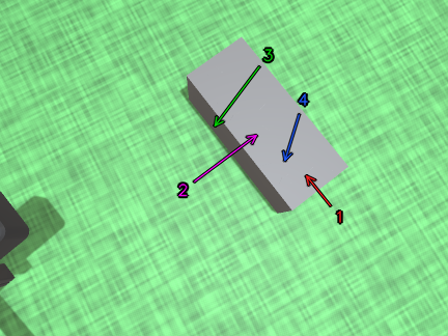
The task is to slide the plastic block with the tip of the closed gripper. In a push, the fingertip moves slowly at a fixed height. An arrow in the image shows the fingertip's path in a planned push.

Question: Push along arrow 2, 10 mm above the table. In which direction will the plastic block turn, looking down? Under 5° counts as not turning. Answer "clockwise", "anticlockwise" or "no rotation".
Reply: no rotation
